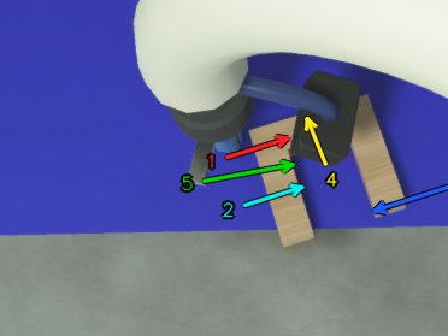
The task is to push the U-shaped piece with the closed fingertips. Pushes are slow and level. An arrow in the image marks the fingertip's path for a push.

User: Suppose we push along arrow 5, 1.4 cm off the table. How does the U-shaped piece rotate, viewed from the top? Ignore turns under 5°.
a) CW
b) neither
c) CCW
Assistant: b
